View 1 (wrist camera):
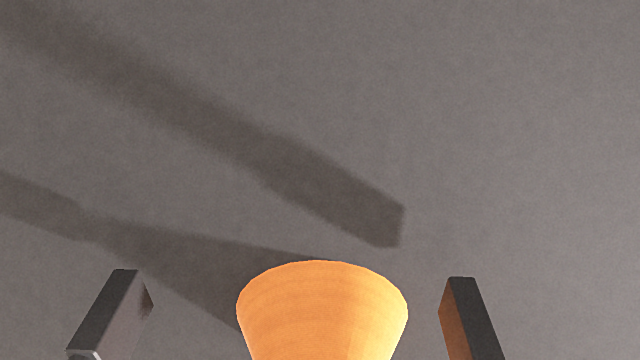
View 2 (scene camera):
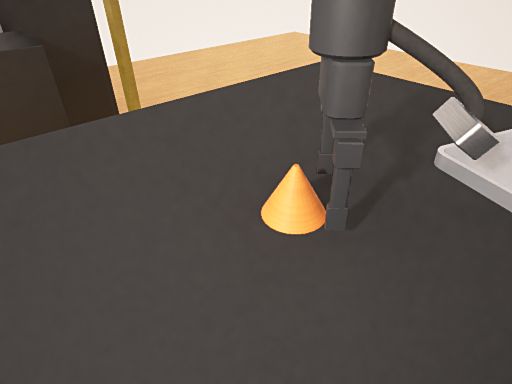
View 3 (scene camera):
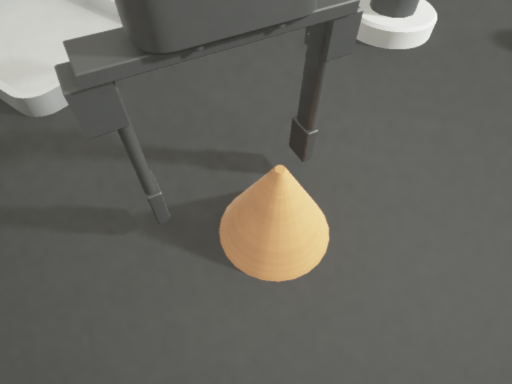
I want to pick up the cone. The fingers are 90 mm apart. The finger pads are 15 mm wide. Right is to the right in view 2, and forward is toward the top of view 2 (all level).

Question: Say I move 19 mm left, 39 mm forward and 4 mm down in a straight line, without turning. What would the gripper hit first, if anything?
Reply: The cone
